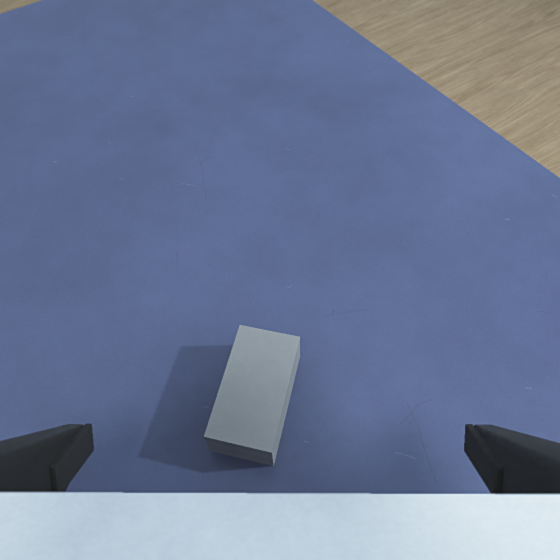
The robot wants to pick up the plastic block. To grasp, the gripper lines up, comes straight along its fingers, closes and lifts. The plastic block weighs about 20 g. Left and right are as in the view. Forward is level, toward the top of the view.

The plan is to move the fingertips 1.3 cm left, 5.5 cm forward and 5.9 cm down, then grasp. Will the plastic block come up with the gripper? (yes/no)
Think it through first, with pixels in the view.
Open fingertips: (135, 351) and (369, 350)
Their height above the table: 0.9 cm
Way in: clear.
The fingers overlap it by 1.6 cm from their tips.
Width at the pads: 2.6 cm
Once gripped, the pads press on it head-on.
Weight: about 20 g
Center of mass: (256, 393)
The pads can hold that.
Answer: yes

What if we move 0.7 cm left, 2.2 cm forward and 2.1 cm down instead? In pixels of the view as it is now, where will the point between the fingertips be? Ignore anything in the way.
(258, 389)

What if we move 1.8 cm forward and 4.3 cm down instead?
(280, 425)

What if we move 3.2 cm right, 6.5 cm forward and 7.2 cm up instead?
(415, 35)

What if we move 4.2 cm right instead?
(437, 435)
